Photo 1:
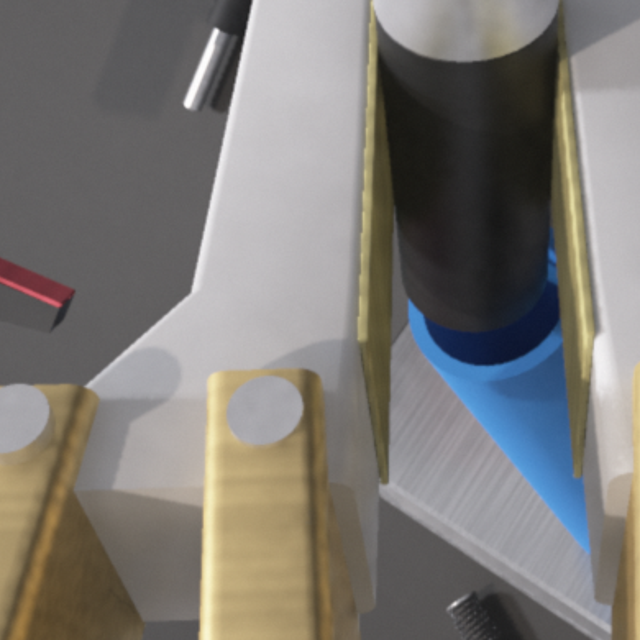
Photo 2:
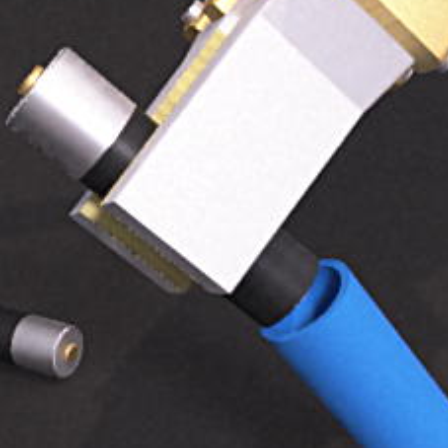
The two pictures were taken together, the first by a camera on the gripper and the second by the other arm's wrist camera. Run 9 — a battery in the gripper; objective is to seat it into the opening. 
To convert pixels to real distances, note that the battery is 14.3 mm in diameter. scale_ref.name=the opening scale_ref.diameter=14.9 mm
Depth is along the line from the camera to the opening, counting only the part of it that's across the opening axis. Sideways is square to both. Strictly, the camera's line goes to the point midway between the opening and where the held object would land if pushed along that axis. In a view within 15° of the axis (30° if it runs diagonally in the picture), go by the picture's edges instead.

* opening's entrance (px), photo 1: (493, 294)
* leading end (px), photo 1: (474, 270)
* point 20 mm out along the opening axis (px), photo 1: (428, 195)
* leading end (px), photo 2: (291, 294)
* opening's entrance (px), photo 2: (303, 299)
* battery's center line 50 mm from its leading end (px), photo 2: (34, 83)
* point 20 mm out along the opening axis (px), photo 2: (232, 213)
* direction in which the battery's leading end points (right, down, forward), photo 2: [0.72, 0.57, 0.40]
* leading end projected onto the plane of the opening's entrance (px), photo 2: (301, 306)
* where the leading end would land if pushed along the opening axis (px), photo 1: (483, 284)
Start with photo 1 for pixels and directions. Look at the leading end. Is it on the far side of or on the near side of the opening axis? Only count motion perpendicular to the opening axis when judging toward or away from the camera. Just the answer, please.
far side
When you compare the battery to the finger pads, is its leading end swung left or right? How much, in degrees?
0°
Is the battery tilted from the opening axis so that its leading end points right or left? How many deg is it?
left, 17°
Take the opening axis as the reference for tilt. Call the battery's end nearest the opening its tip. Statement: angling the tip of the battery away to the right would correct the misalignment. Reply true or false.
true
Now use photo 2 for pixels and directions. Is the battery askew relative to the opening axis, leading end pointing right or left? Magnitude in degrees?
right, 11°
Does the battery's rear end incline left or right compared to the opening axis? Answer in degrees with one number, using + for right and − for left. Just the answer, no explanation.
-11
